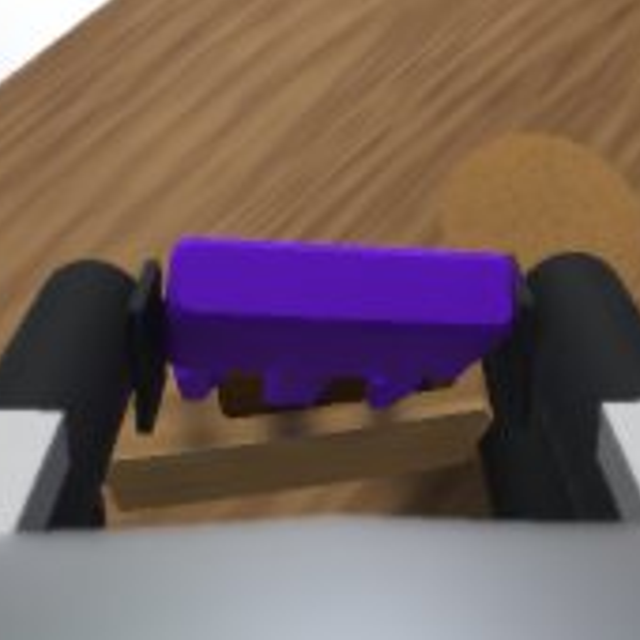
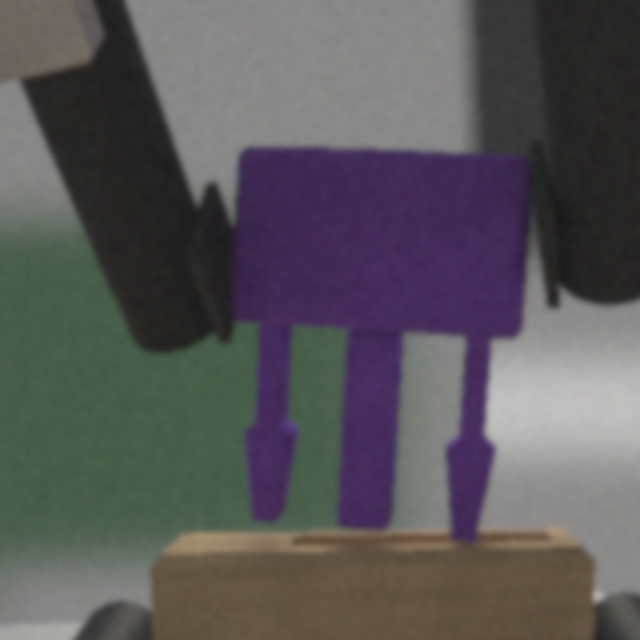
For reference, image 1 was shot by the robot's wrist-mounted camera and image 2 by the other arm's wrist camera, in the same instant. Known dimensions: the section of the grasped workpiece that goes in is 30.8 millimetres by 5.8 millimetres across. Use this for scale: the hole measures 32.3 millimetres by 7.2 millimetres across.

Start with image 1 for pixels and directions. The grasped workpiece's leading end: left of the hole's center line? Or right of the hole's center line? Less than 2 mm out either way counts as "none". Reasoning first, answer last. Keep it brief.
Leading end at (287, 384), hole at (337, 378)
Gap along the axis ≈ 1.8 mm
Pushed straight in, it lands at (286, 388)
Its miss has a component of 48.2 px left
Scale that way ≈ 7.49 px/mm
Offset = 48.2 / 7.49 = 6.4 mm
=> left

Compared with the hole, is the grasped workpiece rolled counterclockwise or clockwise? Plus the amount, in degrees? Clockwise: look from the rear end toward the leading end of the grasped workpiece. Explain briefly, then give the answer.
Across its leading end, its midline runs from (181, 379) to (390, 387)
Matched to the hole, that would run from (182, 395) to (388, 371)
So it's rolled about 9° clockwise
=> clockwise, 9 deg

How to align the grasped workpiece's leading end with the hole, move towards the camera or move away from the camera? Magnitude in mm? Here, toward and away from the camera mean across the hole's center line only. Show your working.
Image 1: leading end at (287, 384), hole at (337, 378)
Image 2: leading end at (365, 525), hole at (421, 538)
Let g be the gap along the axis, d the offset away from image 1's camera, and s the offset to the right in image 1
s ≈ -6.4 mm
In image 1 it looks -2.5 mm out along the axis: 0.32 g + 0.95 d + 0.06 s = -2.5
In image 2 it looks 1.6 mm out along the axis: 0.98 g + 0.16 d - 0.05 s = 1.6
Solving: g = 1.8 mm, d = -2.8 mm
=> away, 2.8 mm

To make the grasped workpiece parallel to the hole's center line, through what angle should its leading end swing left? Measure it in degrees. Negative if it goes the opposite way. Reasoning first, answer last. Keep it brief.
Leading end at (287, 384)
30 mm back along its center line: (323, 326)
If it were straight, that would be at (299, 301)
The difference has a component of 28.5 px right
At about 9.16 px/mm, that's 28.5 / 9.16 = 3.1 mm
Its rear end leans asin(3.1 / 30) = 6° that way, so its leading end points left
=> -6

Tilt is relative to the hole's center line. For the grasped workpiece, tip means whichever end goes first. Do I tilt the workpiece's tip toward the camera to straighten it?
Yes.

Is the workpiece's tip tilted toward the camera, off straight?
No.

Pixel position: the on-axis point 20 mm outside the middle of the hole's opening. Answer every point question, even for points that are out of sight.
(352, 327)

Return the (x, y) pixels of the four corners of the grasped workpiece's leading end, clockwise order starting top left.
(182, 357), (389, 366), (390, 408), (181, 400)

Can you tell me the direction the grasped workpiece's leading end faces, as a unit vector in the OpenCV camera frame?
[-0.14, 0.42, 0.90]

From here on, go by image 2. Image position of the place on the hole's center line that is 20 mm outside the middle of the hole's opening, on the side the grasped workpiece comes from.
(419, 376)

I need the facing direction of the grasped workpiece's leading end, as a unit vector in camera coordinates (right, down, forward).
[-0.05, 0.97, 0.22]

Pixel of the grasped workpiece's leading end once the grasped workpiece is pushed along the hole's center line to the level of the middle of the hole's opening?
(365, 539)

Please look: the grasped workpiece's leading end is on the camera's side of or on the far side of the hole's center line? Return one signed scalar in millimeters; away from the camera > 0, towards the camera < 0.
-0.5
